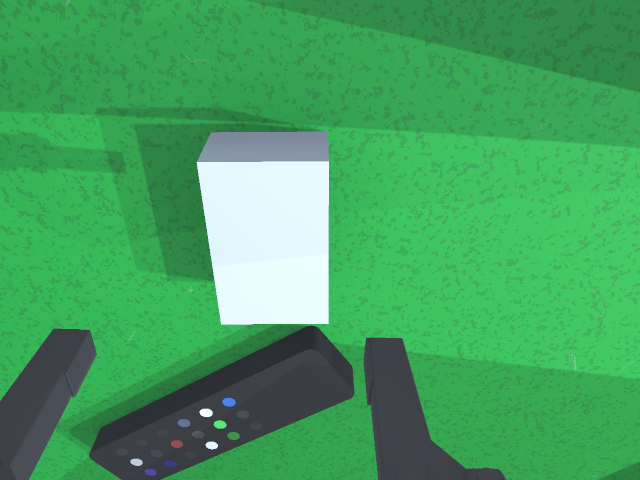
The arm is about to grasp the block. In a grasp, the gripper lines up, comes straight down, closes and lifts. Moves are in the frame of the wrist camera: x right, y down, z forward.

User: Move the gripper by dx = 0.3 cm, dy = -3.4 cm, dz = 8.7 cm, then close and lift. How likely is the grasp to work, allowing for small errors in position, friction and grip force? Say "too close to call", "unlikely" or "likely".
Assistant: likely
